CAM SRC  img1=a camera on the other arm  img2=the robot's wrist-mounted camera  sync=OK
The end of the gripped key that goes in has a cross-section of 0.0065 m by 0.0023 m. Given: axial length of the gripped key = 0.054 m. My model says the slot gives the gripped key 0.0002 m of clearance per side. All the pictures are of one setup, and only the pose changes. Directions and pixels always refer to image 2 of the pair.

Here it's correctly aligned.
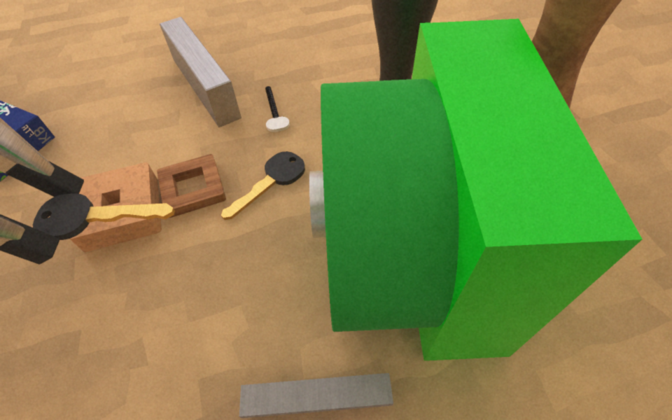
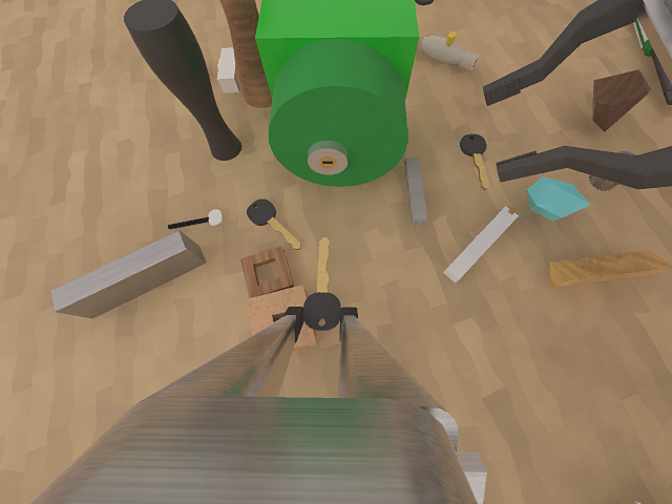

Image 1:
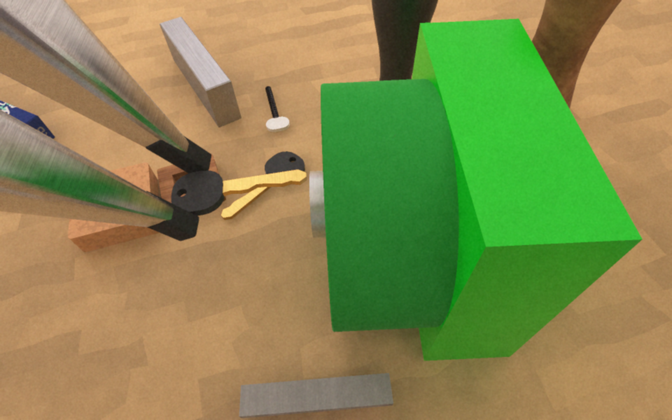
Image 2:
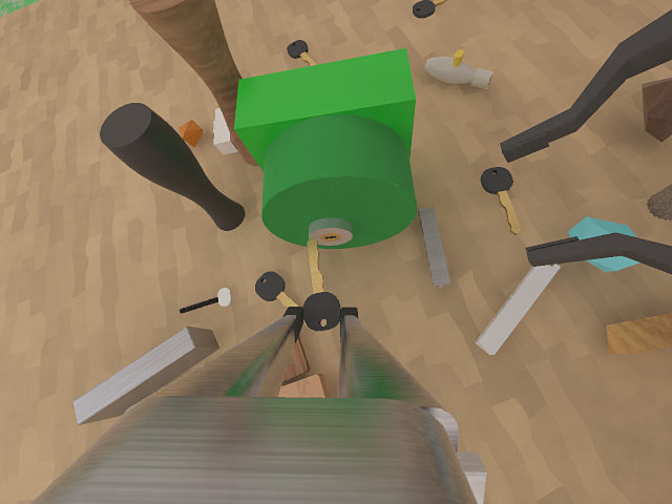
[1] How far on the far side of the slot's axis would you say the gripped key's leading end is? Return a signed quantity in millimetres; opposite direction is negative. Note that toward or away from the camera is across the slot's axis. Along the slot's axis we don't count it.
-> -3.6
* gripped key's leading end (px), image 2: [312, 237]
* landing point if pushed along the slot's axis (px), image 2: [312, 235]
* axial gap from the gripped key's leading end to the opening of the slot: 1.7 mm
